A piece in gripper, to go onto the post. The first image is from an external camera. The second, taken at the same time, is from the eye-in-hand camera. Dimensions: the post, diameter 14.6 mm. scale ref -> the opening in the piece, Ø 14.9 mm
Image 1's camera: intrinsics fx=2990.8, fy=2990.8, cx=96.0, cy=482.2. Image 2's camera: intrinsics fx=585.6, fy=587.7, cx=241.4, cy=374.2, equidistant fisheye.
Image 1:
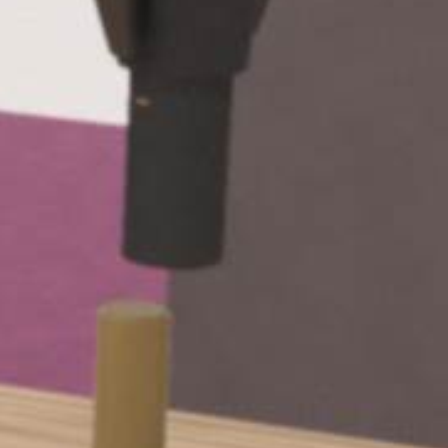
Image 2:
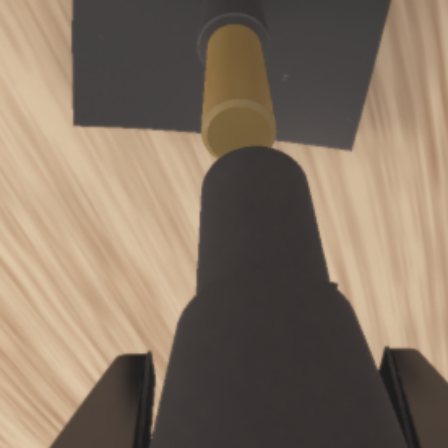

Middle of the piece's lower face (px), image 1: [172, 256]
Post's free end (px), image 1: [135, 308]
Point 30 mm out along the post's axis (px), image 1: [142, 158]
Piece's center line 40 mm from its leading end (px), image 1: [182, 52]
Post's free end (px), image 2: [239, 135]
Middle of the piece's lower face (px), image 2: [255, 192]
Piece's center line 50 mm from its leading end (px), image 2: [273, 412]
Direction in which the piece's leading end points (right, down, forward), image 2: [-0.03, -0.76, 0.65]
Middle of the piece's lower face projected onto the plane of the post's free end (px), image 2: [252, 163]
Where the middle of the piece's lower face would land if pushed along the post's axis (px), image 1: [169, 312]
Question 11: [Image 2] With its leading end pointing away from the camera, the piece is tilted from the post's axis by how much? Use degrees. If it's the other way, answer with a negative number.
0.0
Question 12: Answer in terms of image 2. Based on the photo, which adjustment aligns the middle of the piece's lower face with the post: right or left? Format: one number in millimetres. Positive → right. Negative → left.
-2.2
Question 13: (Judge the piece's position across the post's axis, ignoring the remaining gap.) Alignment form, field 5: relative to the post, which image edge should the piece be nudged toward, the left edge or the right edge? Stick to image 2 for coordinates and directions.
Left edge
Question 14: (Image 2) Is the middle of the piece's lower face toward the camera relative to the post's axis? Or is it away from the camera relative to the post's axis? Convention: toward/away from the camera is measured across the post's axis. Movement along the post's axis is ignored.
Away
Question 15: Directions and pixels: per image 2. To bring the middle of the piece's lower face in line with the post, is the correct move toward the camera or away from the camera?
Toward
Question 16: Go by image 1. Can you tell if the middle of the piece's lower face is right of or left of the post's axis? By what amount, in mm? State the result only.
Right, 6.7 mm
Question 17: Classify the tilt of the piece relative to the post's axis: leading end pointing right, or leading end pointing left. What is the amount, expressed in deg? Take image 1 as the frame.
0.0°
